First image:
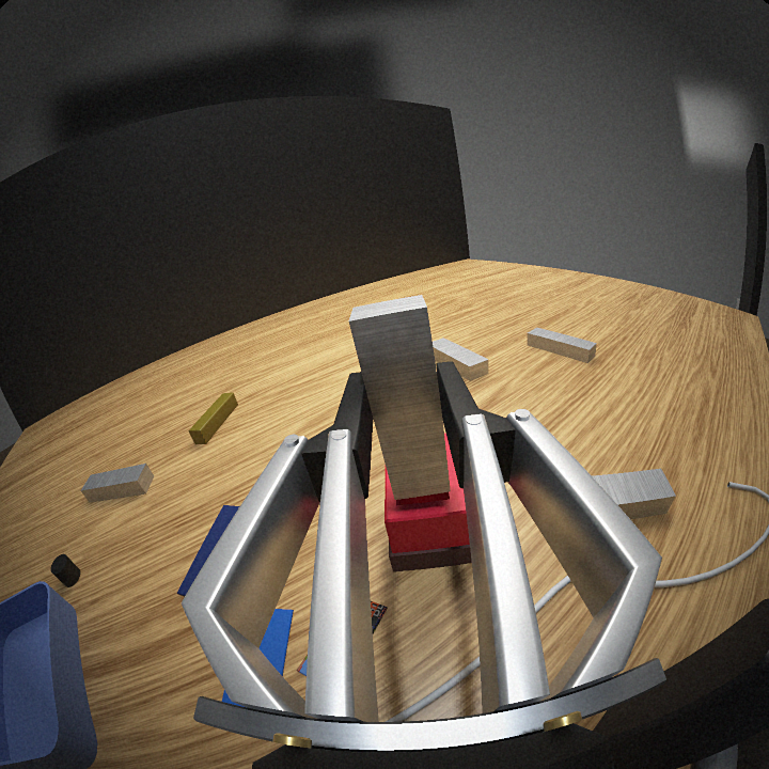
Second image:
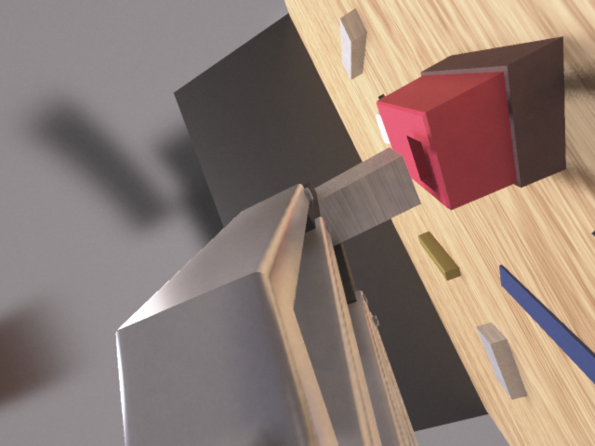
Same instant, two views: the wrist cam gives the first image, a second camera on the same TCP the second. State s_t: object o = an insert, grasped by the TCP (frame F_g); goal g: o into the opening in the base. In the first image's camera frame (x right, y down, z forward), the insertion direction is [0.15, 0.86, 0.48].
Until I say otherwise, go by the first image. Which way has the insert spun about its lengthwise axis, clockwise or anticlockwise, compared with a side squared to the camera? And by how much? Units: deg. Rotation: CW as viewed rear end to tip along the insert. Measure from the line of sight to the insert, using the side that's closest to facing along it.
clockwise, 3 degrees
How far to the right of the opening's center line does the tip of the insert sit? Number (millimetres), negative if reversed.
0.1
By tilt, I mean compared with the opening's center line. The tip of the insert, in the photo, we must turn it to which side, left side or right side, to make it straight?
left
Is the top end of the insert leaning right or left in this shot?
Left.
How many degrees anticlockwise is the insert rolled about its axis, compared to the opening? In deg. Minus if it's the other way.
0
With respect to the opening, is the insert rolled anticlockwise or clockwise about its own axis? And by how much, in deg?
0 degrees
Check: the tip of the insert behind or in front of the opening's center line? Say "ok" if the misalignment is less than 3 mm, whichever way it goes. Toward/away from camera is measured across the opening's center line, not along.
in front
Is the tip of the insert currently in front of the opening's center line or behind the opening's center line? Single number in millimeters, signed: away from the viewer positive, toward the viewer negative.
-4.5
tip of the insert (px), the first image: [421, 483]
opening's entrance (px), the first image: [421, 490]
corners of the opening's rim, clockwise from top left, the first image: [395, 481], [445, 475], [449, 499], [396, 505]
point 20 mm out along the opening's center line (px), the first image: [418, 463]
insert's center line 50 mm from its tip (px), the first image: [406, 402]
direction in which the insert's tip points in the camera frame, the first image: [0.19, 0.85, 0.49]
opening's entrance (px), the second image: [420, 163]
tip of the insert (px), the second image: [405, 174]
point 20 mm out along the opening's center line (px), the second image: [384, 180]
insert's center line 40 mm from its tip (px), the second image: [335, 211]
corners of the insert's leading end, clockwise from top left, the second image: [389, 147], [402, 155], [421, 203], [407, 190]
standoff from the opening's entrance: 10.1 mm
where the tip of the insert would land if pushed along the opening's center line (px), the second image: [424, 165]
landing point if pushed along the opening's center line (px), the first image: [422, 496]
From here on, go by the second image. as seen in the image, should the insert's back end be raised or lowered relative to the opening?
it should be raised.
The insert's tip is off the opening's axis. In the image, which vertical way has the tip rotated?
Up
